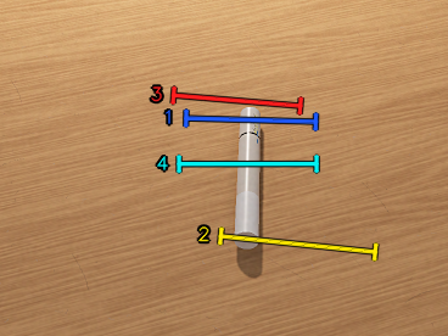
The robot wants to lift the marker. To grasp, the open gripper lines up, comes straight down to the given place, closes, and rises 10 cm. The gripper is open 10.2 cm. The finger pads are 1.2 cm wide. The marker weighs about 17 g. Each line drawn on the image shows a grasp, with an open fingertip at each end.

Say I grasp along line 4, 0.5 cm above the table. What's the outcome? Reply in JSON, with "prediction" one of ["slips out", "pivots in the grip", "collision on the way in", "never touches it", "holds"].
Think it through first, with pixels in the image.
Open fingertips: (179, 164) and (316, 163)
Way in: clear.
The fingers overlap it by 1.1 cm from their tips.
Width at the pads: 1.6 cm
Once gripped, the pads press on it head-on.
Weight: about 17 g
Center of mass: (248, 172), 1.4 cm horizontally from the middle of where it's gripped
The pads can hold that.
Answer: {"prediction": "holds"}
